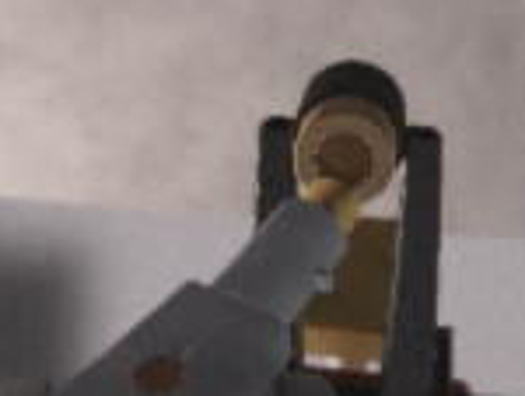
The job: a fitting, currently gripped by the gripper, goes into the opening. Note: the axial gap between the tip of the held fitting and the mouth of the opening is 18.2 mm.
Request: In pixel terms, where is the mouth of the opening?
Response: (344, 161)
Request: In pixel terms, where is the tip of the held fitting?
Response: (335, 200)
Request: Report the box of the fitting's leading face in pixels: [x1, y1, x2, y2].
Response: [310, 177, 359, 223]
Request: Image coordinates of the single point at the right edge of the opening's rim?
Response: (373, 166)
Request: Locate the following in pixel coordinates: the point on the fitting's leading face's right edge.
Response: (359, 213)
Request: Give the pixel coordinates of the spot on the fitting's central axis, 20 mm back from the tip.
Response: (259, 292)
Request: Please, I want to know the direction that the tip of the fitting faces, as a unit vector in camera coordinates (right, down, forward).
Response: [0.61, -0.57, 0.56]
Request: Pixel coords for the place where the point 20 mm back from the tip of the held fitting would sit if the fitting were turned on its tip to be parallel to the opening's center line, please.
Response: (320, 272)
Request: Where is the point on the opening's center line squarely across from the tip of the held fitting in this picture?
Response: (334, 211)
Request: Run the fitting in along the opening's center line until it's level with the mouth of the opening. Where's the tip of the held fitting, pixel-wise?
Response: (344, 151)
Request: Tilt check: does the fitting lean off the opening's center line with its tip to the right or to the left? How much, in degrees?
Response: 21° right
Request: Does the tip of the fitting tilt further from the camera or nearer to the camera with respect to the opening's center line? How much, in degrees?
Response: 20° nearer
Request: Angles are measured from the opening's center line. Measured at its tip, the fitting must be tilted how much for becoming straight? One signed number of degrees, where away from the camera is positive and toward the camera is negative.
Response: +20°
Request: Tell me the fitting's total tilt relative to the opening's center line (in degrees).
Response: 29
